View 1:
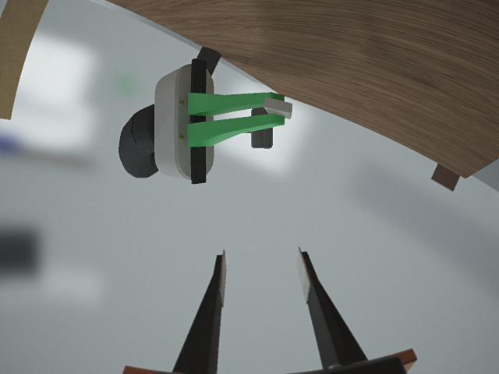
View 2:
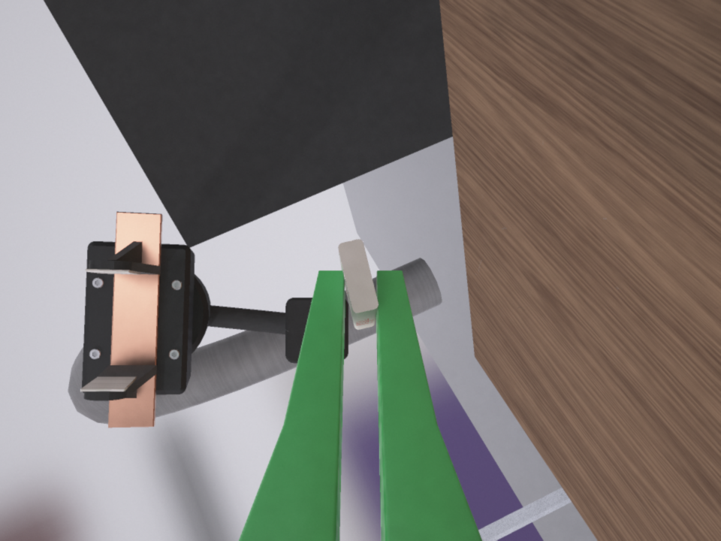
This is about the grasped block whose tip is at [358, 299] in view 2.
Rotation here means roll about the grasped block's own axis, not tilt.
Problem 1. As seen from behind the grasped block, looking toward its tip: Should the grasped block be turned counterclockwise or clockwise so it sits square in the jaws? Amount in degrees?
13° clockwise
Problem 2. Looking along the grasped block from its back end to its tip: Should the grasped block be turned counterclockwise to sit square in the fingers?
No
